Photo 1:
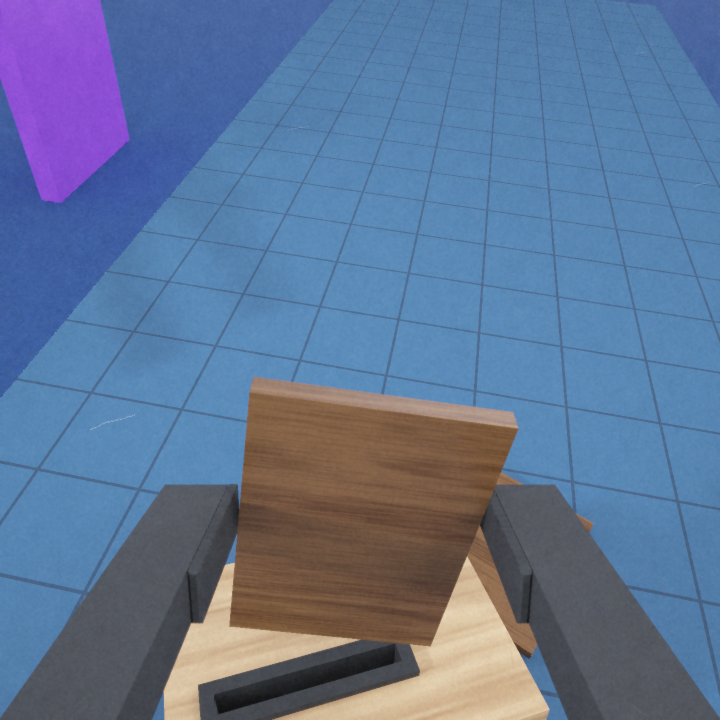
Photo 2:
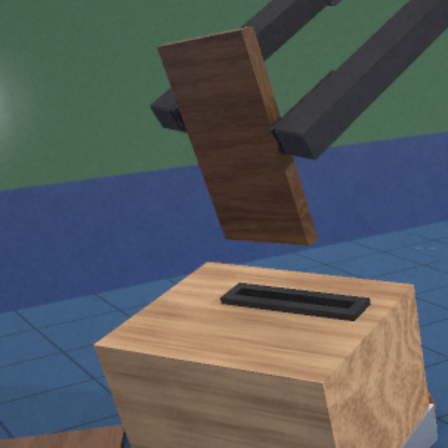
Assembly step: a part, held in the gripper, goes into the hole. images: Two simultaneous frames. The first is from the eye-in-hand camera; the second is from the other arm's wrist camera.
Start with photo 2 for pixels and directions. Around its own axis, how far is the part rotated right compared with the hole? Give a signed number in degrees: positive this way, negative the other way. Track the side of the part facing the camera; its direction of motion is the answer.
-17
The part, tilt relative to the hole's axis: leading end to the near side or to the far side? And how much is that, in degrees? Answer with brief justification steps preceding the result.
Leading end at (269, 240)
50 mm back along its center line: (225, 105)
If it were straight, that would be at (240, 105)
The difference has a component of 4.6 px to the far side
At about 0.73 px/mm, that's 4.6 / 0.73 = 6.3 mm
Its rear end leans asin(6.3 / 50) = 7° that way, so its leading end points to the near side
Answer: Near side, 7°
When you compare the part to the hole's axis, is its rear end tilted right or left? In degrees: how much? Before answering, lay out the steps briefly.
Leading end at (269, 240)
50 mm back along its center line: (225, 105)
If it were straight, that would be at (240, 105)
The difference has a component of 15.0 px left
At about 2.95 px/mm, that's 15.0 / 2.95 = 5.1 mm
Its rear end leans asin(5.1 / 50) = 6° that way, so its leading end points right
Answer: Left, 6°
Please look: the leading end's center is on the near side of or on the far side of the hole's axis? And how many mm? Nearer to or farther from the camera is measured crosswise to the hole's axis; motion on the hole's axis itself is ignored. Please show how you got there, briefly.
Photo 2: leading end at (269, 240), hole at (293, 297)
Photo 1: leading end at (331, 628), hole at (310, 677)
Let g be the gap along the axis, d the offset away from photo 2's camera, and s the offset to the right in photo 2
s ≈ -3.9 mm
In photo 2 it looks 22.6 mm out along the axis: 0.9 g + 0.44 d = 22.6
In photo 1 it looks 10.4 mm out along the axis: 0.48 g - 0.61 d - 0.63 s = 10.4
Solving: g = 22.7 mm, d = 4.9 mm
Answer: Far side, 4.9 mm
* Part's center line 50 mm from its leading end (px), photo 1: (365, 488)
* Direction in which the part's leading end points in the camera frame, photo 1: [-0.17, 0.82, 0.54]
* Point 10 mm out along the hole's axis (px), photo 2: (288, 274)
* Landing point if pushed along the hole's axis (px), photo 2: (281, 294)
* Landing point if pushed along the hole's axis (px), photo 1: (333, 676)
